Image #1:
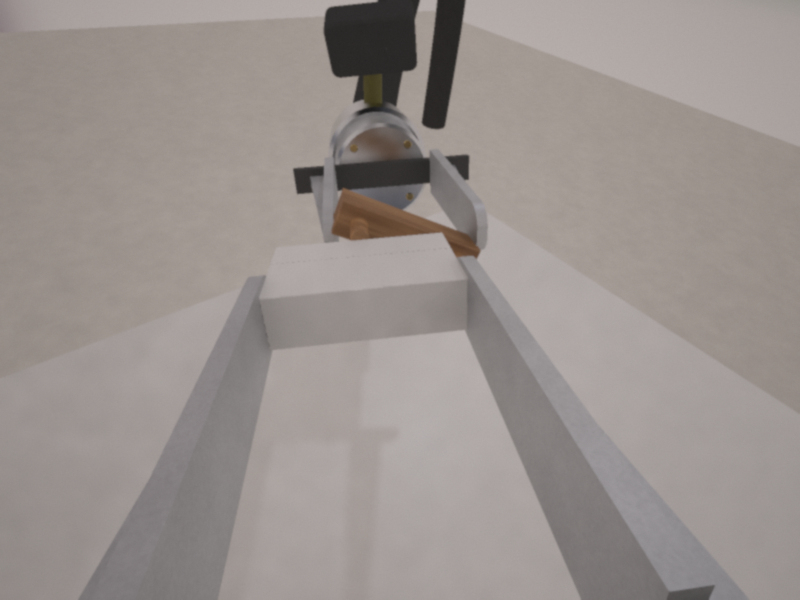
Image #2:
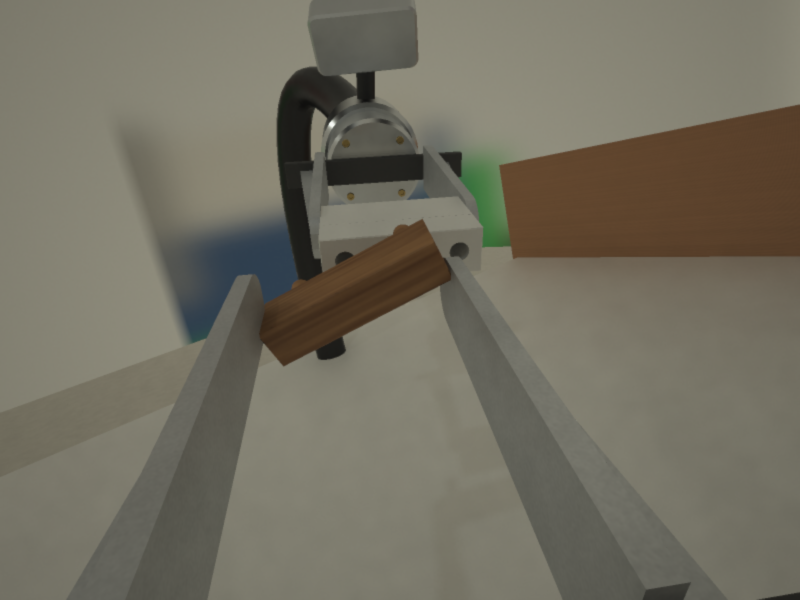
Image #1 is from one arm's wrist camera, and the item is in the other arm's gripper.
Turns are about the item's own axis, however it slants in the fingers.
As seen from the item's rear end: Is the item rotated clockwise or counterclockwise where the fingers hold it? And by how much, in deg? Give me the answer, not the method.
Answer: counterclockwise, 25.4 degrees
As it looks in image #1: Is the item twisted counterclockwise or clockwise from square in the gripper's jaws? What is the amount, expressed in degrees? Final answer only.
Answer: clockwise, 25.4 degrees
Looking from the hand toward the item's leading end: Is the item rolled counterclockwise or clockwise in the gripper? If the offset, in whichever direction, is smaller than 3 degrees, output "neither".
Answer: counterclockwise
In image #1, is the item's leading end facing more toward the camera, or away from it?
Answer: toward
